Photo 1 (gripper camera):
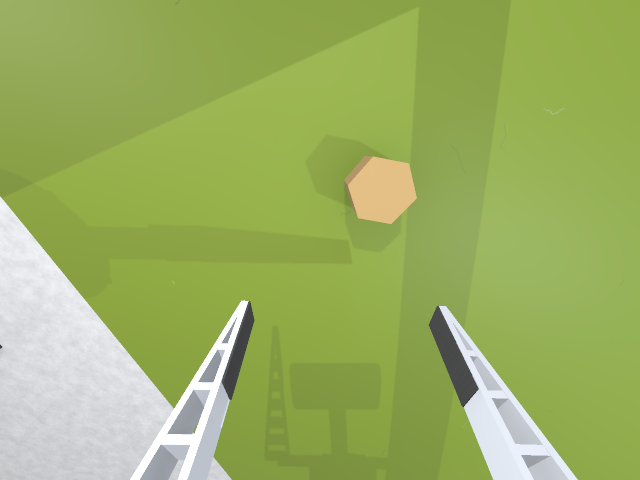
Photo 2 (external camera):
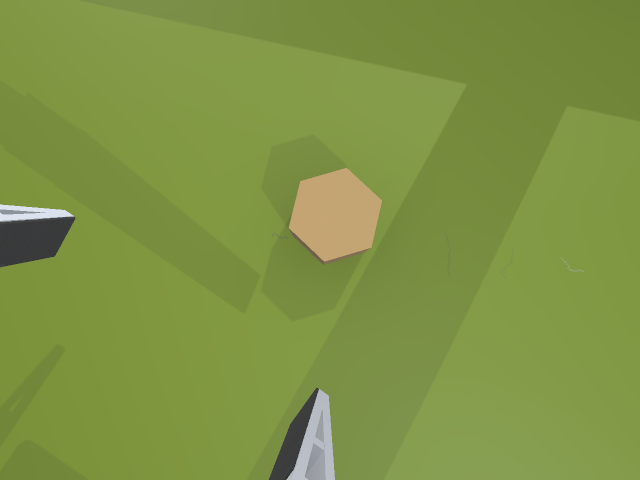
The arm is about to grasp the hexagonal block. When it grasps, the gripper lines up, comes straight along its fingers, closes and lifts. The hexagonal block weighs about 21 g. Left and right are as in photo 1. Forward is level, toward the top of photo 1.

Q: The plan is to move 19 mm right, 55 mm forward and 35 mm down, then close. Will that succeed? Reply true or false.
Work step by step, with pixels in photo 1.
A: Open fingertips: (293, 193) and (454, 197)
Their height above the table: 13 mm
Way in: clear.
The fingers overlap it by 15 mm from their tips.
Width at the pads: 35 mm
Once gripped, the pads press on it about 10° from head-on.
Weight: about 21 g
Center of mass: (377, 188)
The pads can hold that.
Answer: true
